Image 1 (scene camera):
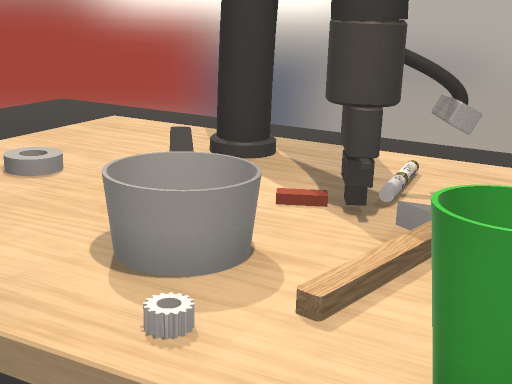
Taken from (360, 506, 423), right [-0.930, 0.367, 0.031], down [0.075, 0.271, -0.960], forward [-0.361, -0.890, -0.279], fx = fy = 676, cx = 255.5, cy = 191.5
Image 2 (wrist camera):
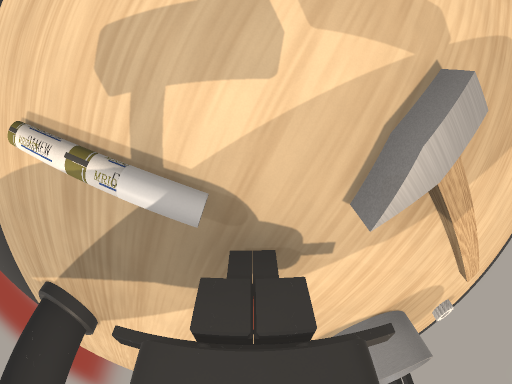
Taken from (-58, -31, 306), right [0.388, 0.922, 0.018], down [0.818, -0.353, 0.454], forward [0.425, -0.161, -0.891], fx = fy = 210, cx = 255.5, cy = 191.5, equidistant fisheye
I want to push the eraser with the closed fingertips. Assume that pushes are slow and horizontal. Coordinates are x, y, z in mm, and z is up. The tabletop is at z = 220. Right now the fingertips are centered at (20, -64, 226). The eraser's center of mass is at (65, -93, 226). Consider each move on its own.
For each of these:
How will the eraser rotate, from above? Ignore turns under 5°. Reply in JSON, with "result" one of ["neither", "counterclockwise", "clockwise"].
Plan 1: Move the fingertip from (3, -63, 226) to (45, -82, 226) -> {"result": "neither"}
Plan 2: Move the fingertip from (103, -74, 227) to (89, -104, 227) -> {"result": "clockwise"}
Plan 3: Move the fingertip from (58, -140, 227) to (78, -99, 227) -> {"result": "counterclockwise"}
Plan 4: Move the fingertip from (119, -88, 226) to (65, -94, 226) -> {"result": "clockwise"}
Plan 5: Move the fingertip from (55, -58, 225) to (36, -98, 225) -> {"result": "counterclockwise"}
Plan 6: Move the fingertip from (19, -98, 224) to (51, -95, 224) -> {"result": "clockwise"}
